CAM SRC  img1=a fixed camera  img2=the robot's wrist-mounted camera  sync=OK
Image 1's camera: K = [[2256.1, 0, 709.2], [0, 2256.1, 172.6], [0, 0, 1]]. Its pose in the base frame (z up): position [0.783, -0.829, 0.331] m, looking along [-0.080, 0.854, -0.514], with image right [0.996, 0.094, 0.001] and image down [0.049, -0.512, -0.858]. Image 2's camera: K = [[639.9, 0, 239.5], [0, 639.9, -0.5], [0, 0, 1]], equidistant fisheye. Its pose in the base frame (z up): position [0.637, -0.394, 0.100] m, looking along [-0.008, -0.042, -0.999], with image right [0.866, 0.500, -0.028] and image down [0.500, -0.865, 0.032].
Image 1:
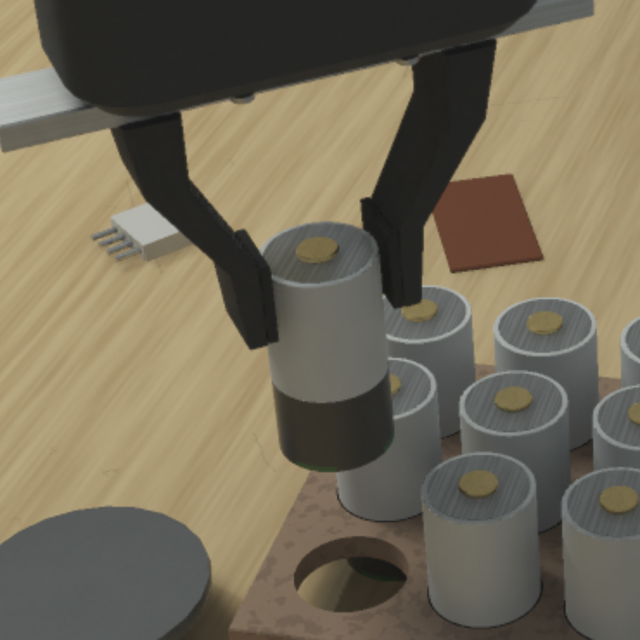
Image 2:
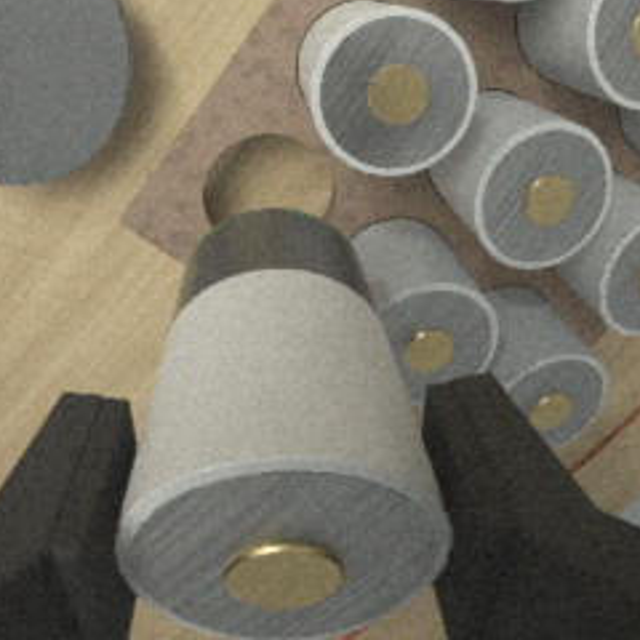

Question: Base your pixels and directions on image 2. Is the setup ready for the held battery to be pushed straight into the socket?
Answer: Yes. It's lined up and straight, so guide it straight in.
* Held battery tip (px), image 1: (337, 437)
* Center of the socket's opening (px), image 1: (351, 573)
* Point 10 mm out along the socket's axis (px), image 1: (348, 540)
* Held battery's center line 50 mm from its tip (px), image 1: (317, 252)
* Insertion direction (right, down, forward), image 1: [0.00, 0.86, 0.51]
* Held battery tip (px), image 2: (273, 289)
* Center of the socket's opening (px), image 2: (269, 197)
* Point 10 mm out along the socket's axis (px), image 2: (270, 215)
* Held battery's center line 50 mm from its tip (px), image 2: (283, 569)
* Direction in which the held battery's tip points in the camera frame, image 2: [0.03, -0.04, 1.00]
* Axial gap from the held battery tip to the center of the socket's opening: 4.02 cm
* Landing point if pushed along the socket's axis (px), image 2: (269, 197)
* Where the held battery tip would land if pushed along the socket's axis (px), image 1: (351, 573)
